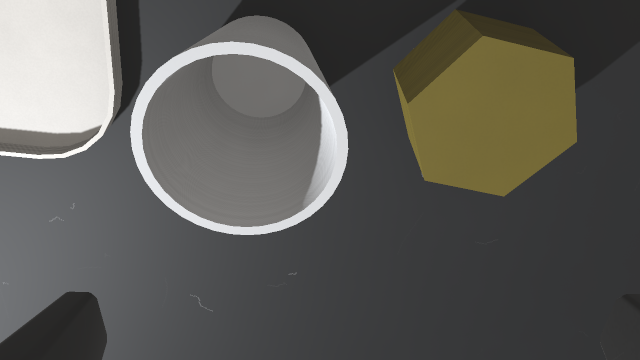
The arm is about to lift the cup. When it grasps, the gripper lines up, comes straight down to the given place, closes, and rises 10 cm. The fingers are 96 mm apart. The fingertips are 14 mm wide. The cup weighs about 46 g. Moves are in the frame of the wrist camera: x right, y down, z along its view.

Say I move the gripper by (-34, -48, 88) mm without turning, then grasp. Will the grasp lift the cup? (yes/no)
yes

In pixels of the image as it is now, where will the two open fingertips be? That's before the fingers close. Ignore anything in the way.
(112, 116) and (379, 119)

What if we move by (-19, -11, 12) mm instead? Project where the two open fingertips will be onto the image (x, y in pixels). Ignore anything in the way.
(38, 246) and (489, 249)
